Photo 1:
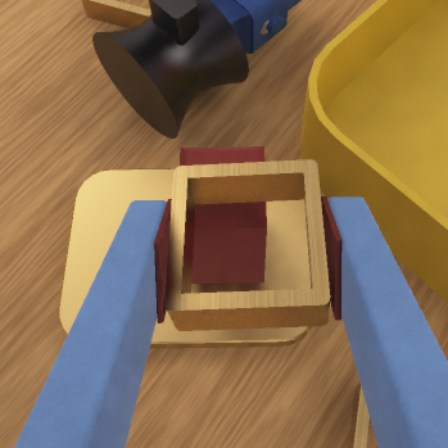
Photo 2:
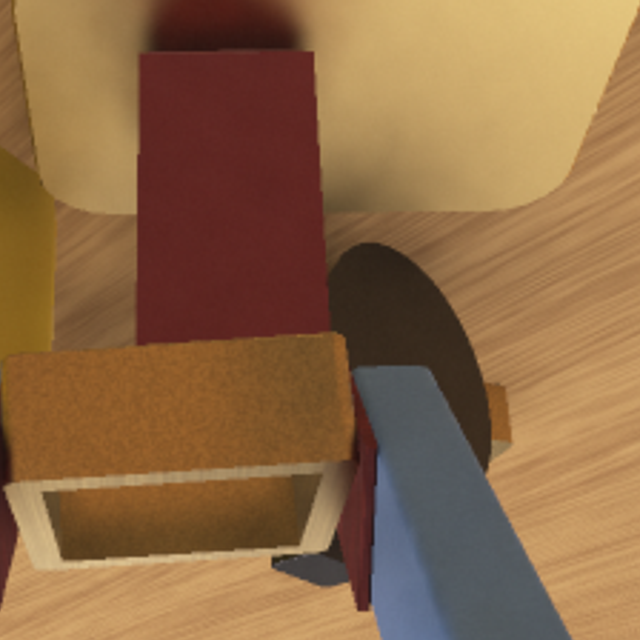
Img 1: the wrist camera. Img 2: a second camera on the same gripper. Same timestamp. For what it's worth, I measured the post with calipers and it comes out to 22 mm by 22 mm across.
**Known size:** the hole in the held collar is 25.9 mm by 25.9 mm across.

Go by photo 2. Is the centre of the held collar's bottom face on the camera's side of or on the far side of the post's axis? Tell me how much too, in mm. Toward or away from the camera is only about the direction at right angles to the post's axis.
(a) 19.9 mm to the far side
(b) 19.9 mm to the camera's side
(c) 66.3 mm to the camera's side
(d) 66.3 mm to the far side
b

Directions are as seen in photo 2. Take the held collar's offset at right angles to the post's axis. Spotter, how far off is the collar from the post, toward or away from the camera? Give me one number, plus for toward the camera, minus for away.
+19.9 mm

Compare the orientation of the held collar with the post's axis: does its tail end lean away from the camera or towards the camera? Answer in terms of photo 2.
Away

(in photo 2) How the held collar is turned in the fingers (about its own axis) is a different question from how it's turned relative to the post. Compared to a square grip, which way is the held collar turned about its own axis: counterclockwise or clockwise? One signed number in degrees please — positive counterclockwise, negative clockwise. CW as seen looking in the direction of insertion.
0

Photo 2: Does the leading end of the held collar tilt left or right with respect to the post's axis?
Left

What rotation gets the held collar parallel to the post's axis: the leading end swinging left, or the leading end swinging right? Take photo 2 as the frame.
Right

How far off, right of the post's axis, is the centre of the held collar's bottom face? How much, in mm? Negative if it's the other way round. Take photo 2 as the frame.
-6.4

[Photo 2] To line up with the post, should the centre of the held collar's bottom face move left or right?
Right

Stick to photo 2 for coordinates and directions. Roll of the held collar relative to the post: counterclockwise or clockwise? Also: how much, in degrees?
0°
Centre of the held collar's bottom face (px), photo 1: [250, 254]
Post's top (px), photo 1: [221, 183]
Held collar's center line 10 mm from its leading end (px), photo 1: [246, 235]
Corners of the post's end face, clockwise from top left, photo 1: [187, 151], [256, 149], [258, 217], [184, 218]
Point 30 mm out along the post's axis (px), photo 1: [216, 123]
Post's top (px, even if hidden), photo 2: [231, 437]
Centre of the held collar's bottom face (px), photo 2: [172, 403]
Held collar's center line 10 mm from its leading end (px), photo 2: [179, 496]
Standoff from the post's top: 5.3 mm
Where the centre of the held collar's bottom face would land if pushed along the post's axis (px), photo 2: [172, 358]
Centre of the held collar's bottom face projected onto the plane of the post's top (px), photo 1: [250, 261]

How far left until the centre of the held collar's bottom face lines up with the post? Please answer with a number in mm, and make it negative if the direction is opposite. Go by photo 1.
5.8

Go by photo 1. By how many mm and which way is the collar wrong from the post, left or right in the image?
5.8 mm right
